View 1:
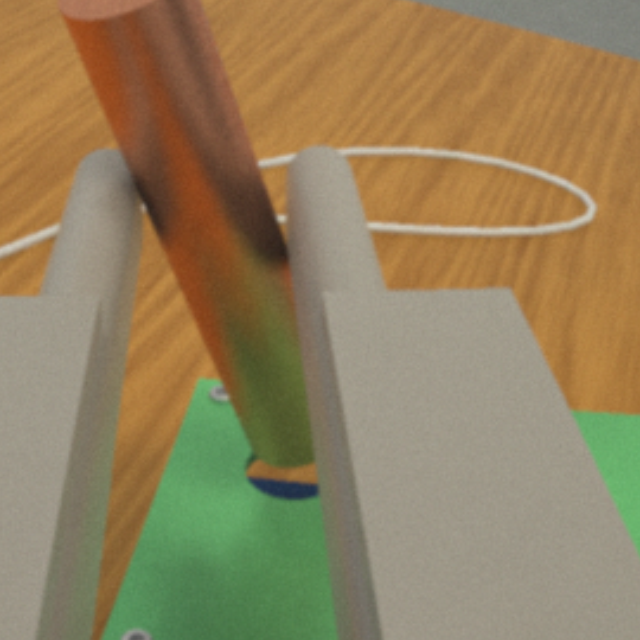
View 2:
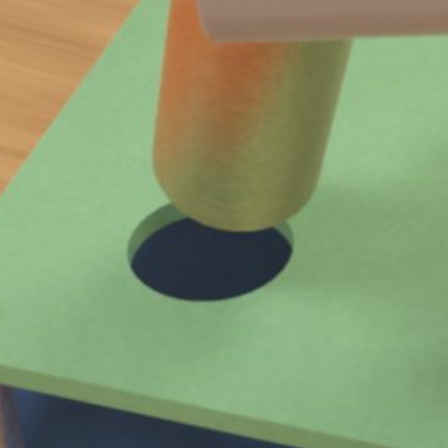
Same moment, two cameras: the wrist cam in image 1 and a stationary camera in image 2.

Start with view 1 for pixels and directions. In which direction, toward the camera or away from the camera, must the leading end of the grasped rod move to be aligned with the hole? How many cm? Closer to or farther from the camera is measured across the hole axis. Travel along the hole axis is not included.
0.34 cm away
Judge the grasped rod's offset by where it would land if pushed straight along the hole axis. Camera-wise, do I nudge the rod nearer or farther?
farther
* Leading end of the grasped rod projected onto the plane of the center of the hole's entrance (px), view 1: [295, 481]
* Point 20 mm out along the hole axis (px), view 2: [194, 86]
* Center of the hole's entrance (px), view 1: [294, 468]
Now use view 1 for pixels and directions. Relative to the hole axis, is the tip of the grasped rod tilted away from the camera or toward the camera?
Away
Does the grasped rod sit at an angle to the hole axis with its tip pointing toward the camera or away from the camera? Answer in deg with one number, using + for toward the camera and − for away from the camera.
-14
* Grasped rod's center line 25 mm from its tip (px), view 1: [256, 325]
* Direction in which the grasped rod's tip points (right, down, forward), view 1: [0.27, 0.74, 0.61]
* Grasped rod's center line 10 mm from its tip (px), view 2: [247, 100]
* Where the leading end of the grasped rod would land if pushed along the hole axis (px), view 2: [244, 246]
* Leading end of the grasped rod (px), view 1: [297, 428]
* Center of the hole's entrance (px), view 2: [210, 246]
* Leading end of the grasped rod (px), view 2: [236, 159]
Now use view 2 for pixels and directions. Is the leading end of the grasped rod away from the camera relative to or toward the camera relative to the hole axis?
Toward
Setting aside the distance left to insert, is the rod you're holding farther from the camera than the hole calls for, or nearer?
Nearer
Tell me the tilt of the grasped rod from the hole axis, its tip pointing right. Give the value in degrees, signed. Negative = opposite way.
-9
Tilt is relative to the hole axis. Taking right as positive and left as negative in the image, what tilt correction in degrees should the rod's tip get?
9°
